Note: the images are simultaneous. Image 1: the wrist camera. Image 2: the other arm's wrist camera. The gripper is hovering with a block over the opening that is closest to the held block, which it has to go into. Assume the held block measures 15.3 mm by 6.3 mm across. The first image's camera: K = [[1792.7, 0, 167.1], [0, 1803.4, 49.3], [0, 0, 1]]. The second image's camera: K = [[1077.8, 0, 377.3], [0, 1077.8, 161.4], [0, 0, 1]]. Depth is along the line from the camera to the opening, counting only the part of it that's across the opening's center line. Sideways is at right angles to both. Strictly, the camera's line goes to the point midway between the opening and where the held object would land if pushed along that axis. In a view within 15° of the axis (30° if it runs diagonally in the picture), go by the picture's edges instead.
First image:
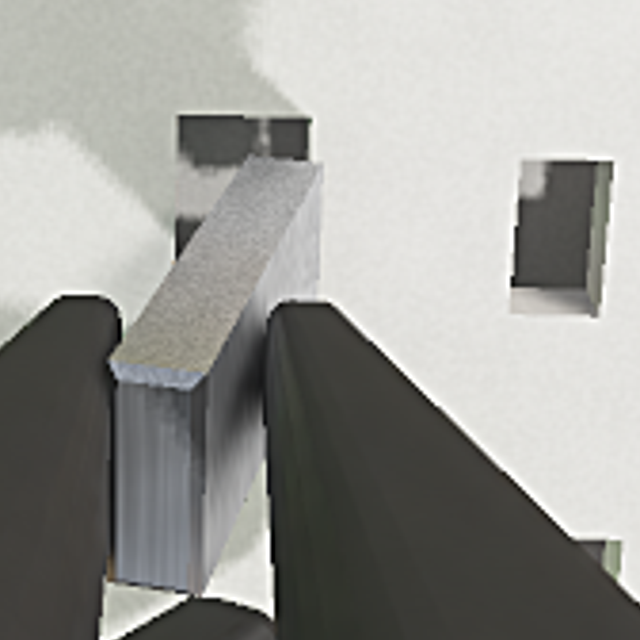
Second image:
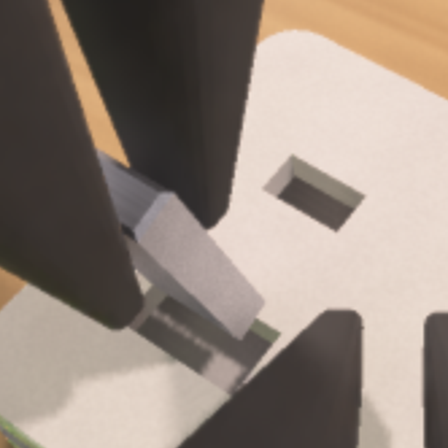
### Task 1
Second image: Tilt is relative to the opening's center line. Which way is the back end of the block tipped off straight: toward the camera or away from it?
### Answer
The back end is tipped toward the camera.

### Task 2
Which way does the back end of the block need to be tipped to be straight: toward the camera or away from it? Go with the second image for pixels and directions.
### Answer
The back end needs to be tipped away from the camera.

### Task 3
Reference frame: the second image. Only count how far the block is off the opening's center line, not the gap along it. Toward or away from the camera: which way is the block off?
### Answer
Away from the camera

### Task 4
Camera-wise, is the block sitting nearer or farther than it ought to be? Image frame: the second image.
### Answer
farther

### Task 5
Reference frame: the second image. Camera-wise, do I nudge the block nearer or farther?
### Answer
nearer

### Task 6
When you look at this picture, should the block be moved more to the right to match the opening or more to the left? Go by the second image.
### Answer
left

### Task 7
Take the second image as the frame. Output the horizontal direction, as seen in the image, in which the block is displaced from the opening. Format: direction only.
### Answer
right

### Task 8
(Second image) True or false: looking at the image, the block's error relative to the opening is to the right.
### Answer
True

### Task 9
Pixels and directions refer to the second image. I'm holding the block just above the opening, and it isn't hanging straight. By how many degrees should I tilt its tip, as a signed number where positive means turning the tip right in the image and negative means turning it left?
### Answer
-11°

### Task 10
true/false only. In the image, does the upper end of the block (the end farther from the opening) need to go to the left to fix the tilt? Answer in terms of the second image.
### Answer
false

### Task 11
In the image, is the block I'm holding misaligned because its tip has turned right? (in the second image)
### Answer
Yes
